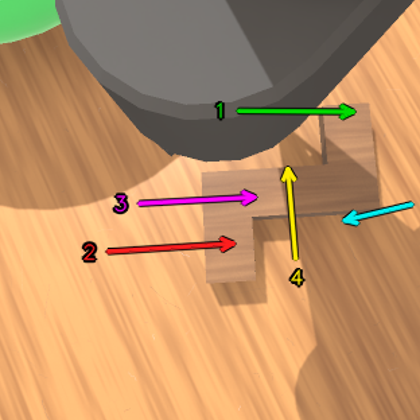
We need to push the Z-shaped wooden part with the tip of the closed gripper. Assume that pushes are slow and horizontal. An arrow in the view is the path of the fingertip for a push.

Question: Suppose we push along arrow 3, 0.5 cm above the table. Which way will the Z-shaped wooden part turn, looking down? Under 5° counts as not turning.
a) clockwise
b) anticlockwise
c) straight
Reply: c
